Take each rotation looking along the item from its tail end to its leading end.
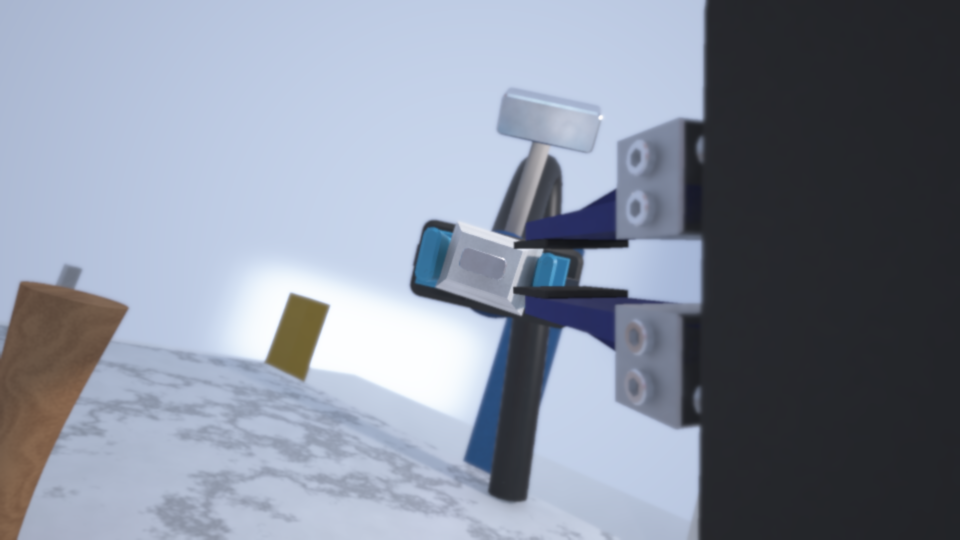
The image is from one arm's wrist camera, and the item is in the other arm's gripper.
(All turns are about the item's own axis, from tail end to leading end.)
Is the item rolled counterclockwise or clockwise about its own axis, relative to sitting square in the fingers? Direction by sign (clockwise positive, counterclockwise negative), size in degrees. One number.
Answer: -5
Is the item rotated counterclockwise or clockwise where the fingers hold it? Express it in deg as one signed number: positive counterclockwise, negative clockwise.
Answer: 5
